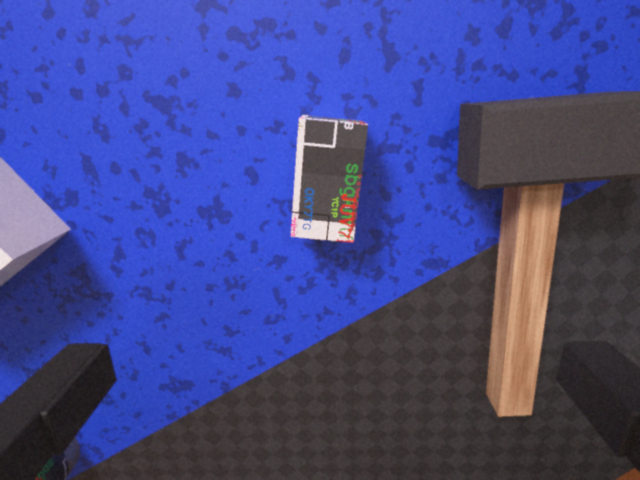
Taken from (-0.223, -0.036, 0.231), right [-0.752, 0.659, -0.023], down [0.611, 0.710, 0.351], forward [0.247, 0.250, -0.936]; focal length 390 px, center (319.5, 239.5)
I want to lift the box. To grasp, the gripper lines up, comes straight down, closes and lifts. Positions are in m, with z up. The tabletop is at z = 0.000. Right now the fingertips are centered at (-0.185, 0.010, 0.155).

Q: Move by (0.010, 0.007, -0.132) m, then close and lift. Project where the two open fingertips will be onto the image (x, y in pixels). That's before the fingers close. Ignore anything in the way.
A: (234, 229) and (420, 227)

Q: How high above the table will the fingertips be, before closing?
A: 0.022 m

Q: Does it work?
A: Yes
